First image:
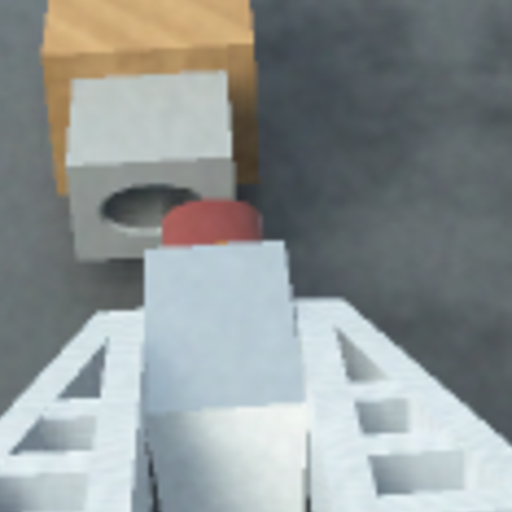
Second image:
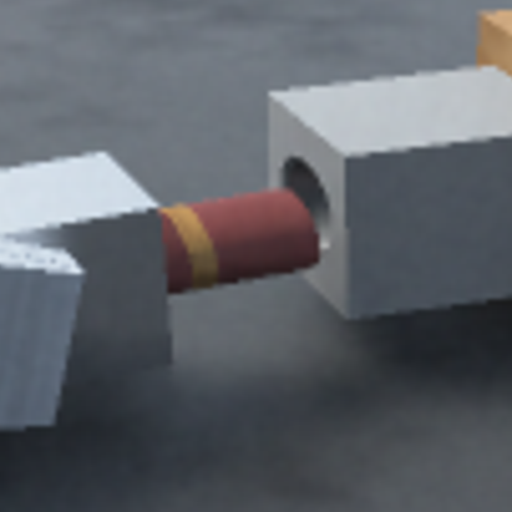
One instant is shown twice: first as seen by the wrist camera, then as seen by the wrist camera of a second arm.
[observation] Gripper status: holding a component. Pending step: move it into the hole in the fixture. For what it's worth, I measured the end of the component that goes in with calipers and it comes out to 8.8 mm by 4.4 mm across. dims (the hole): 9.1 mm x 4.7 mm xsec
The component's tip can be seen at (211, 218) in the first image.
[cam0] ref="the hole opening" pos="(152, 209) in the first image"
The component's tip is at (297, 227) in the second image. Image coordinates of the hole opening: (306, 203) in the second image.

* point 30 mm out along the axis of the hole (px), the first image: (153, 436)
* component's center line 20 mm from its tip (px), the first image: (222, 372)
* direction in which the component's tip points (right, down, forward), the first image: [-0.05, -0.59, 0.81]
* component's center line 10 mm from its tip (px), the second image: (138, 256)
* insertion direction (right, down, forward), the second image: [0.96, -0.15, 0.23]
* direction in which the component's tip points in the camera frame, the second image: [0.96, -0.19, 0.22]
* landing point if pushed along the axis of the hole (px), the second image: (333, 223)
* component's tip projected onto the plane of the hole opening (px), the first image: (210, 203)

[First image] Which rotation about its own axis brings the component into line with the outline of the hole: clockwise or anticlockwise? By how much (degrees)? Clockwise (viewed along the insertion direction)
0.0 degrees

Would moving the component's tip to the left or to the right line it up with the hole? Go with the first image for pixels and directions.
left

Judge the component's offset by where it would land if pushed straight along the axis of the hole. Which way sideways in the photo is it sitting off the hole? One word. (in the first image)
right

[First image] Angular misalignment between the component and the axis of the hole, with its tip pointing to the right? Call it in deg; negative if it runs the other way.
-0.7

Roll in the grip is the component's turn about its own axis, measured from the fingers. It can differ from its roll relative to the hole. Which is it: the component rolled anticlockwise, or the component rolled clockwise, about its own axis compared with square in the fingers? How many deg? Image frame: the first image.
0.0 degrees

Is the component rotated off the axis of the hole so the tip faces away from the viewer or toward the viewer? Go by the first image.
toward

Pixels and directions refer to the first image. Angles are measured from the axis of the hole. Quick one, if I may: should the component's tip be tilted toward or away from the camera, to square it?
Away

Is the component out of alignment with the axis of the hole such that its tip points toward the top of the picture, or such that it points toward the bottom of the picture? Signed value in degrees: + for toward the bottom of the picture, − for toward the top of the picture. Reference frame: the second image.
-2.7

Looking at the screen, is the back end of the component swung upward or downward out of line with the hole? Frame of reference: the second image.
downward
